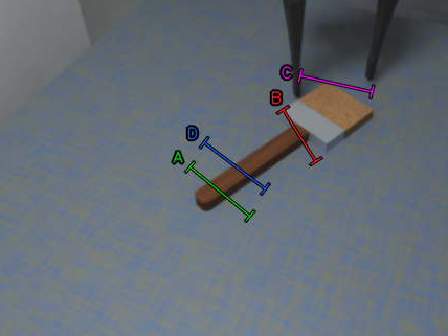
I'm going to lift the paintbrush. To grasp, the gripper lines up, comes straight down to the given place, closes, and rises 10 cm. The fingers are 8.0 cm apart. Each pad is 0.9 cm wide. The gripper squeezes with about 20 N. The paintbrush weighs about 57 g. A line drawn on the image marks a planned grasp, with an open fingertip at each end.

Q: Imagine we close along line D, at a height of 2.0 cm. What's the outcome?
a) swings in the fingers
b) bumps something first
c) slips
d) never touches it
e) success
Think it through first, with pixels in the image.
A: Open fingertips: (204, 142) and (265, 189)
Way in: clear.
Between the pads: nothing. They close 0.8 cm short of it.
Answer: d
